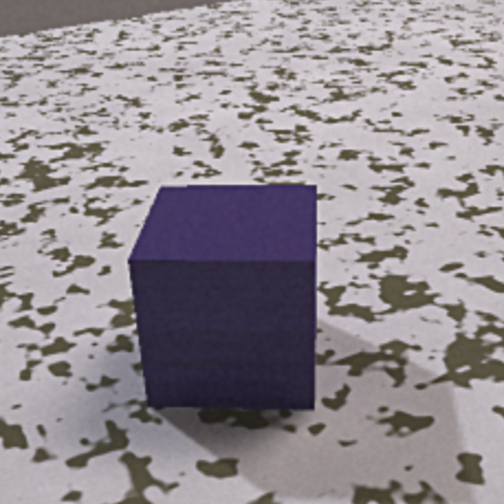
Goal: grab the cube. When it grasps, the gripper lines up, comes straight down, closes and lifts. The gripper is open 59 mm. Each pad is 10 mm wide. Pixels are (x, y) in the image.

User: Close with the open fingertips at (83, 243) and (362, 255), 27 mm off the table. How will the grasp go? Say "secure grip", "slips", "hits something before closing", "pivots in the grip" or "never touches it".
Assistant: secure grip
